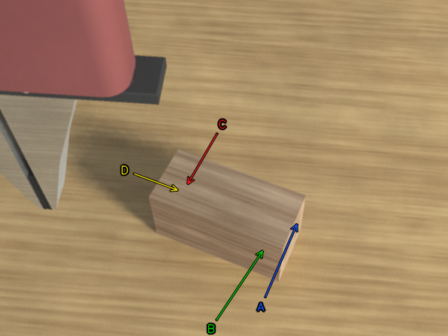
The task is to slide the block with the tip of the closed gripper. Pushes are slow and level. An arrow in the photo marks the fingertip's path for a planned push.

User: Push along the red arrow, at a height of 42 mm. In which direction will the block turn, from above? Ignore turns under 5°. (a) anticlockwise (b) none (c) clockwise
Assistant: a
